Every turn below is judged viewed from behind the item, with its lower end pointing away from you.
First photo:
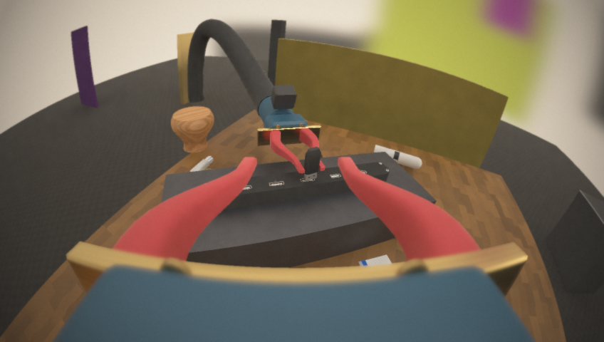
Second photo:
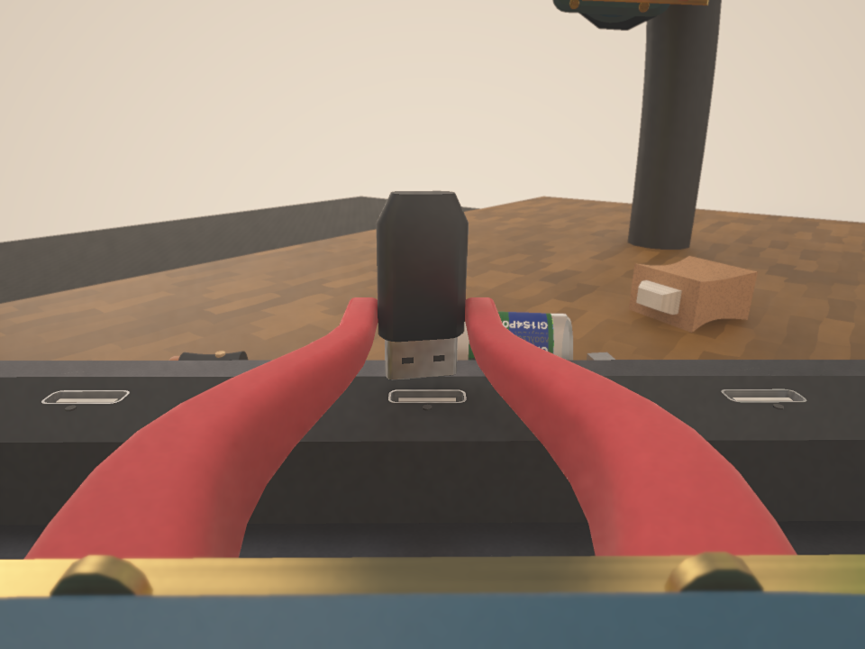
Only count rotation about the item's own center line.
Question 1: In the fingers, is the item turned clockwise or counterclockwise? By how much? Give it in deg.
counterclockwise, 12 degrees
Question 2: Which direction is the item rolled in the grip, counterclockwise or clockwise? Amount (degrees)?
counterclockwise, 12 degrees
